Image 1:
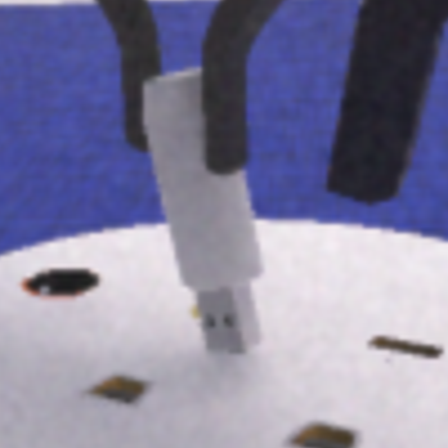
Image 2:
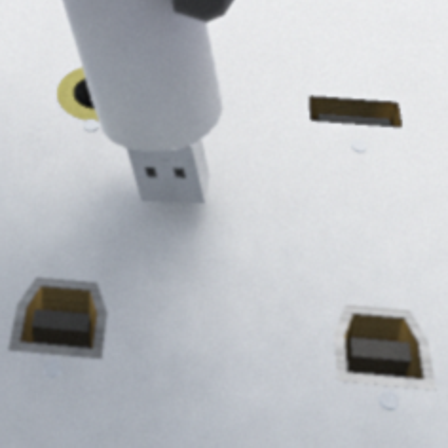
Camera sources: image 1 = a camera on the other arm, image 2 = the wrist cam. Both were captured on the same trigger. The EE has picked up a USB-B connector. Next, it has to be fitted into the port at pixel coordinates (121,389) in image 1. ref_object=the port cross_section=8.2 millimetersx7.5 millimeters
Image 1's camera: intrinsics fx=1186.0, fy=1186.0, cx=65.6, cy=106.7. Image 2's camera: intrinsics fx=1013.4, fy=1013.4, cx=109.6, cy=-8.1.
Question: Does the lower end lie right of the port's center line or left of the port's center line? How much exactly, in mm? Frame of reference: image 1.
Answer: Right, 20.1 mm

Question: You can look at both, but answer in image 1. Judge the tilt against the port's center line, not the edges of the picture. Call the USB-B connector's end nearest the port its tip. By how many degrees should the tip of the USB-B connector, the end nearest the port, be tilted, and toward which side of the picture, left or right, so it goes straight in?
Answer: 10.2° to the left

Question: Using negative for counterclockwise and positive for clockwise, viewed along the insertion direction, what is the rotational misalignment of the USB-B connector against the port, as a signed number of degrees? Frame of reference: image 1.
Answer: +6.6°

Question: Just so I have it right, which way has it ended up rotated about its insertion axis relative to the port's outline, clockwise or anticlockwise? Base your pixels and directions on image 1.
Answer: Clockwise

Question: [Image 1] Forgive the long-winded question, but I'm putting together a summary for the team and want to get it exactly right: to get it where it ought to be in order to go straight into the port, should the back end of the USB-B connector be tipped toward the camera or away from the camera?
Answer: Toward

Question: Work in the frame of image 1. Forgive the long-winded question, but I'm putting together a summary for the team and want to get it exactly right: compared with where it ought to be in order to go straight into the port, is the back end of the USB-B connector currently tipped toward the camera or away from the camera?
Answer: Away

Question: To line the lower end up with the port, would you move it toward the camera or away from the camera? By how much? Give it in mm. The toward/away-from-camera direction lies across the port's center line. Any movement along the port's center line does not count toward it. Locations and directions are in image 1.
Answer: Toward, 10.5 mm

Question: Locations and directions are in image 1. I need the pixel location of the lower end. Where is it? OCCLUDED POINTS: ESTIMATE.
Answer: (238,345)

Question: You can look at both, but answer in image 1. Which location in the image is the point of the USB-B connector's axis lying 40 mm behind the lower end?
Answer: (187,121)

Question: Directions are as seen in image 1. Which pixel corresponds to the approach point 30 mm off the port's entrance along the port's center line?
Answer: (111,217)

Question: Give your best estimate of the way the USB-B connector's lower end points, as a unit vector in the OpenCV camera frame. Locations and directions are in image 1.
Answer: [0.23, 0.97, 0.10]

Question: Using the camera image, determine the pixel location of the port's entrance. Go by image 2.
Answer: (60,316)

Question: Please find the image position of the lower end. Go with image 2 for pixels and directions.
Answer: (178,180)

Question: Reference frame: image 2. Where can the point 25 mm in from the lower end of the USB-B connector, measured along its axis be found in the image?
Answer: (140,30)

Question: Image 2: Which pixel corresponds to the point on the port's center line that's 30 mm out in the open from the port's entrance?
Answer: (51,136)

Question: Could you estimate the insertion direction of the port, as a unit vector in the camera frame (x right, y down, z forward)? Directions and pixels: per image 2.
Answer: [0.00, 0.77, 0.64]

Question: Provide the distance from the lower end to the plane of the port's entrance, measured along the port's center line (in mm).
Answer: 2.5 mm

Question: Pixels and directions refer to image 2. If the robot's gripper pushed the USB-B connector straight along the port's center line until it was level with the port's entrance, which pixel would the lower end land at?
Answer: (177,193)

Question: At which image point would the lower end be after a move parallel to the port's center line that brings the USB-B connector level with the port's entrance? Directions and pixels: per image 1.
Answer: (238,358)

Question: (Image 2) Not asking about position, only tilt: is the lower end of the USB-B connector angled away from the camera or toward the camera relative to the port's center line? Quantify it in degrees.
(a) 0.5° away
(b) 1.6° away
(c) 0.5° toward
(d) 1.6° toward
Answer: d

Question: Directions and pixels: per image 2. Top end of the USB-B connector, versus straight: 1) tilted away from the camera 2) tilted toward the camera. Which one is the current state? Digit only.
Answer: 1
